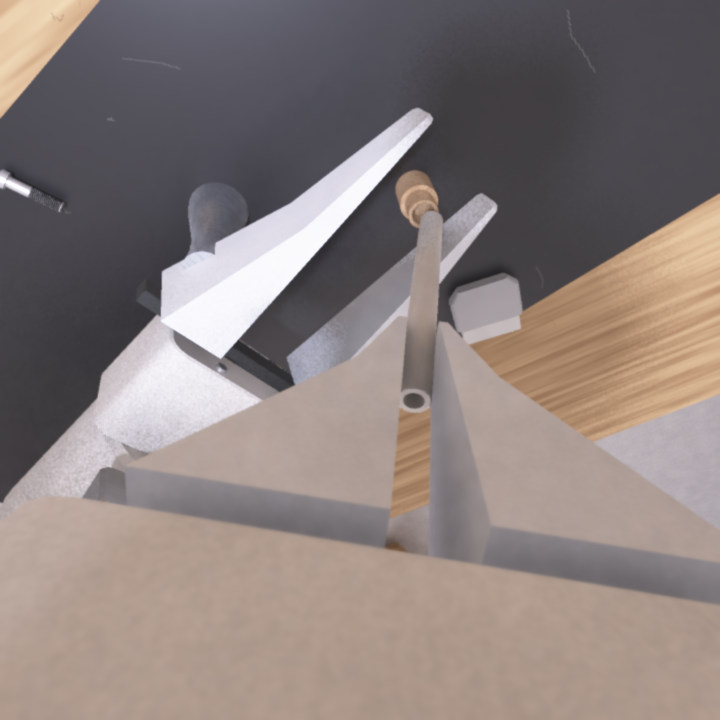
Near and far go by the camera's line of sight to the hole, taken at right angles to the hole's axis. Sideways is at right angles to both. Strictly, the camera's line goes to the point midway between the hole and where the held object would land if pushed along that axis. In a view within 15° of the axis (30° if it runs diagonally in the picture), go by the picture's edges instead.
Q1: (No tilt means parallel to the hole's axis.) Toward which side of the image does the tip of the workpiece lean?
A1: Right
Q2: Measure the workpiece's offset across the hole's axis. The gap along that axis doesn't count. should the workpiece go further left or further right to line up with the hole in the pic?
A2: further left
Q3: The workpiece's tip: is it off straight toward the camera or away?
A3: Away, by 7°.
